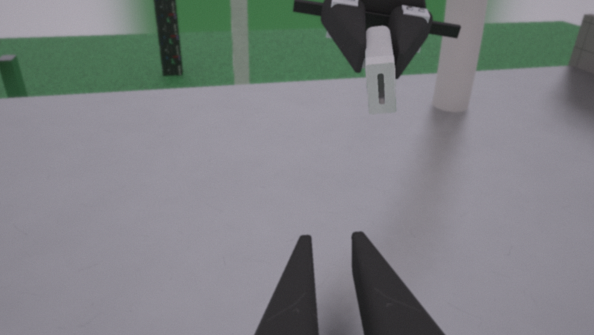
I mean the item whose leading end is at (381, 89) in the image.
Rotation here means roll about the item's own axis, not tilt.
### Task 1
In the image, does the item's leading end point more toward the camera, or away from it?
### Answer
Toward
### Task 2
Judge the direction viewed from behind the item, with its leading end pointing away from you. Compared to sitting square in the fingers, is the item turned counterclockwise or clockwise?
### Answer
Clockwise
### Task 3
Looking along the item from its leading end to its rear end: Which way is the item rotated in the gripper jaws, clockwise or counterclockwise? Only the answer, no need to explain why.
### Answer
Counterclockwise
